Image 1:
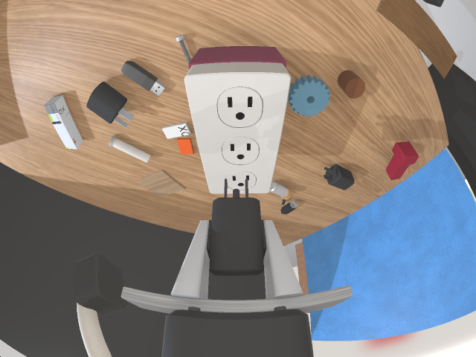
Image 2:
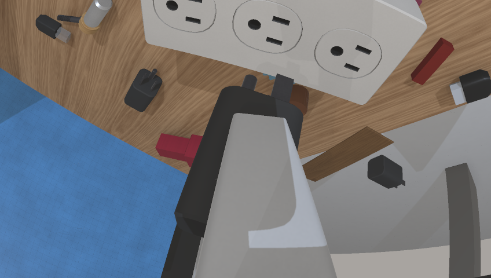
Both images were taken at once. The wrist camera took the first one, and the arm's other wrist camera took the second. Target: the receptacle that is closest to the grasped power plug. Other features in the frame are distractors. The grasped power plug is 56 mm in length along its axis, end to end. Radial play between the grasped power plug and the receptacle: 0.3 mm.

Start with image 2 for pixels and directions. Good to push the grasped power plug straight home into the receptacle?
Not yet. Move the grasped power plug 6 mm left and 3 mm away from the camera. Then guide it straight in.
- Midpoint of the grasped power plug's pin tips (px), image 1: [236, 185]
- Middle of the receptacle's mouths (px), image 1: [240, 151]
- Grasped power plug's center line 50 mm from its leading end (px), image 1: [236, 263]
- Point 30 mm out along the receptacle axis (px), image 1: [241, 182]
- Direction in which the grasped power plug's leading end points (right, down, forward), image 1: [-0.01, -0.81, 0.58]
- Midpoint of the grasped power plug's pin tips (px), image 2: [266, 83]
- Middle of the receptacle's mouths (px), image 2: [266, 28]
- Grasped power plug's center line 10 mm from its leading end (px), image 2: [260, 104]
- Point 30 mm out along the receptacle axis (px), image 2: [253, 73]
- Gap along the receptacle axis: 36 mm
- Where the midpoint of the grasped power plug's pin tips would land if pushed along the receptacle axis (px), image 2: [280, 26]
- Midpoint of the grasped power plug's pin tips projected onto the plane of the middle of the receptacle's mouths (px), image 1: [236, 146]
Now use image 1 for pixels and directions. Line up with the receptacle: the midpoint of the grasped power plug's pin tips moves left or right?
Right
